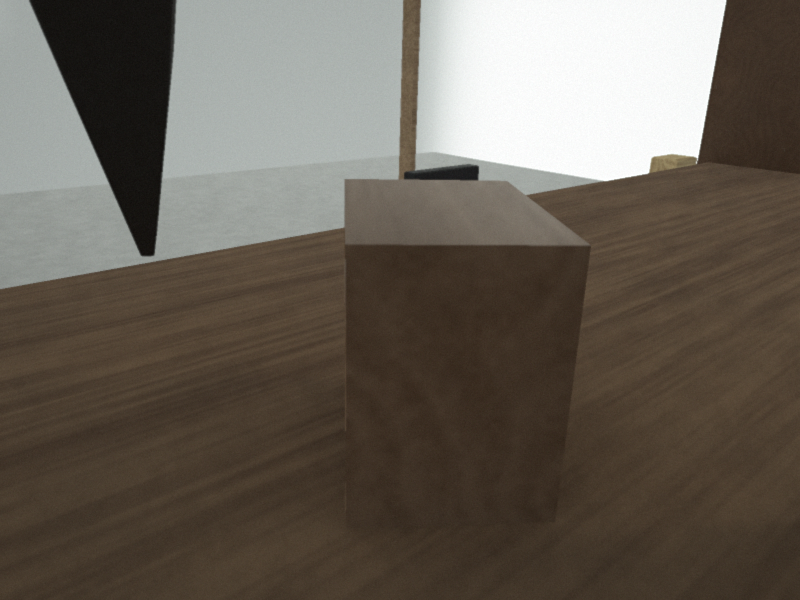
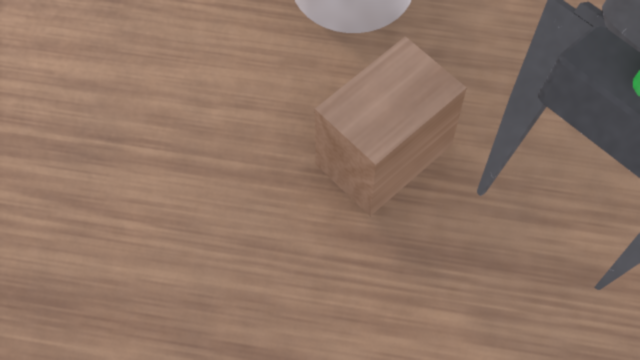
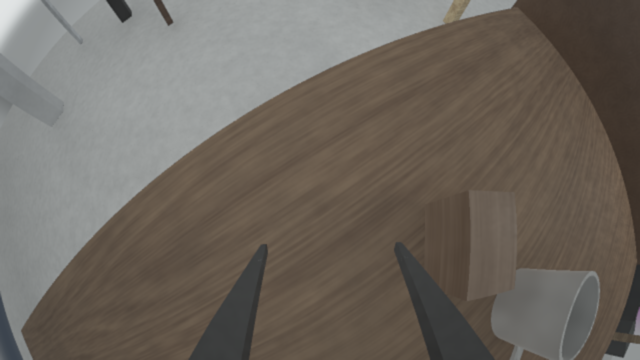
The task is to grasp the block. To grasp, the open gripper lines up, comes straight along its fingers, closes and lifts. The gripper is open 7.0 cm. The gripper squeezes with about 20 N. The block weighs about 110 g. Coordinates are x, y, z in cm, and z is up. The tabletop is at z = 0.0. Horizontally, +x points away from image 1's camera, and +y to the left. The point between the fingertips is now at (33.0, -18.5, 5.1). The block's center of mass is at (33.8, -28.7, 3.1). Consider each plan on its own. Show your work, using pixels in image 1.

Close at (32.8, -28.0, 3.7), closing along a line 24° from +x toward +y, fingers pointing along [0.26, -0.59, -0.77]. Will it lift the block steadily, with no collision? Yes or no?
Open fingertips: (355, 276) and (489, 389)
Their height above the table: 3.7 cm
Way in: a finger hits the block at (345, 250).
Answer: No

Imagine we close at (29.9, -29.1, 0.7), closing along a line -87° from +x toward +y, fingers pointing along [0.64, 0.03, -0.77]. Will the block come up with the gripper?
Open fingertips: (283, 514) and (629, 511)
Their height above the table: 0.7 cm
Way in: clear.
Between the pads: nothing. They close 0.3 cm to the side of it.
Answer: No.
